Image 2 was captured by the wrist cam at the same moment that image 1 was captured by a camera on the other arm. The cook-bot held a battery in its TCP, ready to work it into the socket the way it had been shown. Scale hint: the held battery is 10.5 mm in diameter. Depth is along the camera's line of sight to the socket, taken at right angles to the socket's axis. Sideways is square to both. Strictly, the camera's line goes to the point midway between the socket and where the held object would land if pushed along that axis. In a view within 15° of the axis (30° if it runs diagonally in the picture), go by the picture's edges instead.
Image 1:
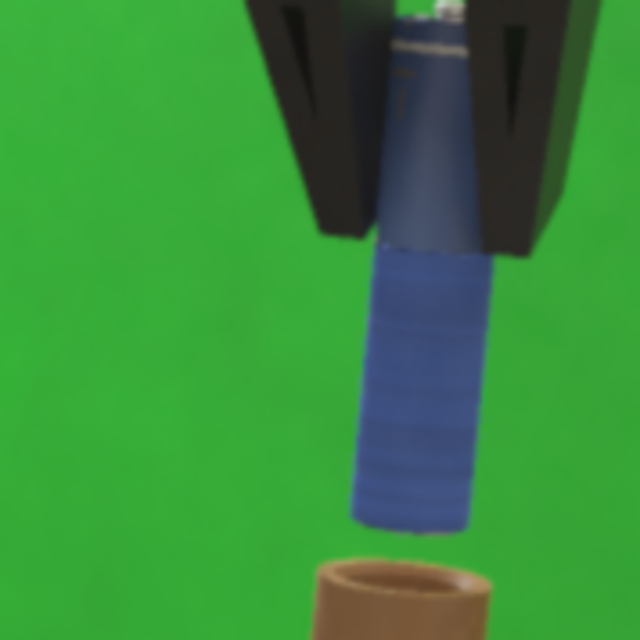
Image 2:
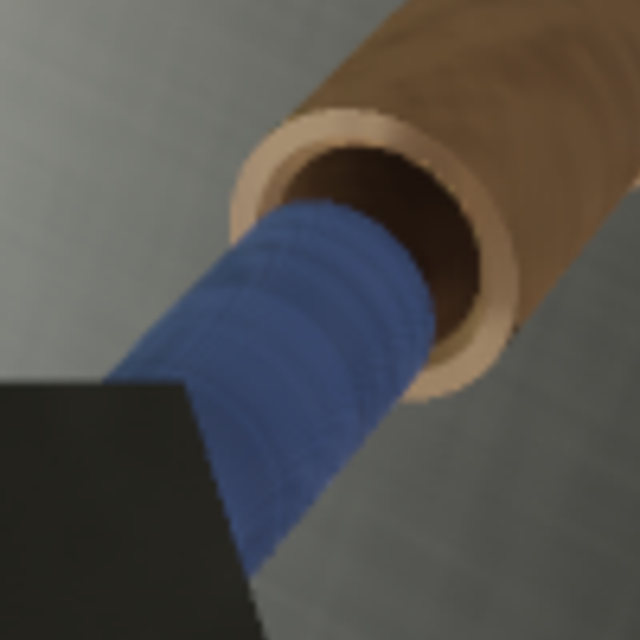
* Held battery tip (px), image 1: (408, 524)
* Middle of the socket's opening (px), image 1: (404, 577)
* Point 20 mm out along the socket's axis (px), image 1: (425, 352)
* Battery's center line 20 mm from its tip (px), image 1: (430, 298)
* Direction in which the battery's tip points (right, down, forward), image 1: [-0.08, 0.98, 0.18]
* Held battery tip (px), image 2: (335, 299)
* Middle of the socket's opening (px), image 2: (371, 255)
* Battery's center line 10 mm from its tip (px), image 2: (248, 396)
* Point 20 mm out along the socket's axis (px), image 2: (195, 451)
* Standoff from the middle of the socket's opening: 4.7 mm
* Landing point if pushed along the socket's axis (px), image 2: (374, 256)
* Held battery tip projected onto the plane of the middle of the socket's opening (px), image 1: (403, 577)
